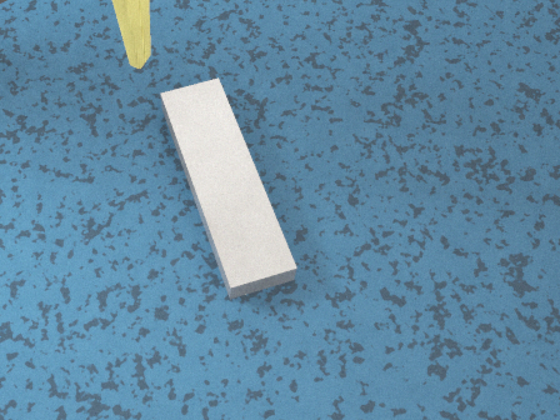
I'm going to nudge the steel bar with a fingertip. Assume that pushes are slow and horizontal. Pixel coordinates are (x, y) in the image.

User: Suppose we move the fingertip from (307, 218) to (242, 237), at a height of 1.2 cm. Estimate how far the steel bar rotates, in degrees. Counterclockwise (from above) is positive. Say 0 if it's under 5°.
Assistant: -18
